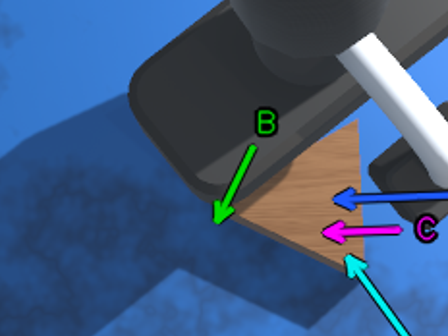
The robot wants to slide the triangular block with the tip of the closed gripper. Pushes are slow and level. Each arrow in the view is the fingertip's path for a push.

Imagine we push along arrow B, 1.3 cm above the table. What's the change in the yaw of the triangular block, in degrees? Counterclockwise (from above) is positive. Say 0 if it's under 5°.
18
